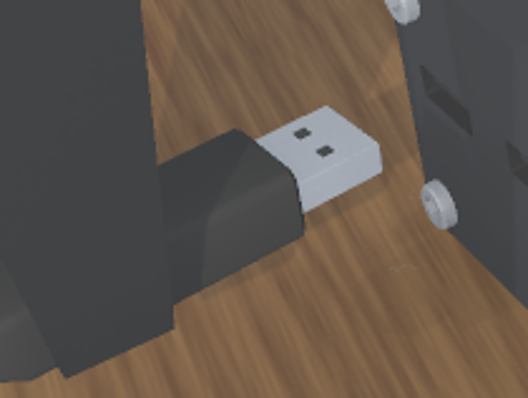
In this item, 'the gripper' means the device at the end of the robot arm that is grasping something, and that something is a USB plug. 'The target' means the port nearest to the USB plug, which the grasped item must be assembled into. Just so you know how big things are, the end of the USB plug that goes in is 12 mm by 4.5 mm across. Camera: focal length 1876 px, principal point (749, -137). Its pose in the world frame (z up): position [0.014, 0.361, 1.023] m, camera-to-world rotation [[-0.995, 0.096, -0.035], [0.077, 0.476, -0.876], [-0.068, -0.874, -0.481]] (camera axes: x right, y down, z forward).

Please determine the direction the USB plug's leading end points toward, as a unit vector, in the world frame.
[-0.78, -0.63, -0.03]
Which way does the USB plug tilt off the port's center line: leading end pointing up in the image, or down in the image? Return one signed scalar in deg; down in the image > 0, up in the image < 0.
-2
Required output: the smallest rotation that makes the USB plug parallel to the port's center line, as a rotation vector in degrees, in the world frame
[-1, 2, -6]
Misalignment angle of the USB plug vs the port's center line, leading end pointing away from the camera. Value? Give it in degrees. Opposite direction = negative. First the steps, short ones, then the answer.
If it were straight, the USB plug would be seen about 74° from end-on
It's seen about 68° from end-on
Its rear end leans 74 - 68 = 6° closer to the camera, so its leading end points farther from the camera
Final answer: +6
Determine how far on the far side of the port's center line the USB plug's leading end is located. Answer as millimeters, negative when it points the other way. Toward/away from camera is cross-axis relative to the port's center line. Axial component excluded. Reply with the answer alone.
+0.5
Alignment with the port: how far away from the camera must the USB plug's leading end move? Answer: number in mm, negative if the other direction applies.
-0.5
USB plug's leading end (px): (355, 137)
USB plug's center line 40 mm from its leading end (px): (53, 290)
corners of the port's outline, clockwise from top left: (419, 63), (467, 105), (473, 138), (425, 95)
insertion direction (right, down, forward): [0.79, -0.34, 0.51]
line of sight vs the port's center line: 71°
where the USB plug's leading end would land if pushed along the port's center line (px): (443, 96)
